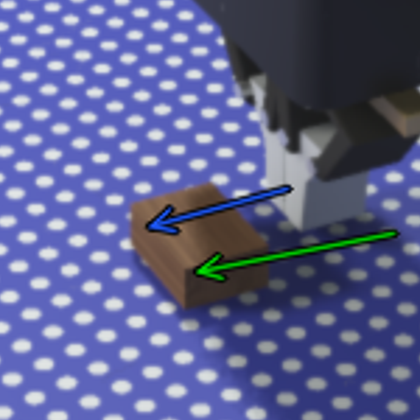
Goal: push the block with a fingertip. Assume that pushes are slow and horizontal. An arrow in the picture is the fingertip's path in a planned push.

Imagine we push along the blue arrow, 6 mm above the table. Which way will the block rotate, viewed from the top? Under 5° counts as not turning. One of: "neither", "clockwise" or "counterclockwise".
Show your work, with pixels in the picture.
The push goes from (288, 188) to (151, 226).
In the picture, it goes mostly left.
The center of mass is at (198, 244).
The push's line passes above the center of mass.
Pushing left, above the center of mass, turns it counterclockwise.
Answer: counterclockwise
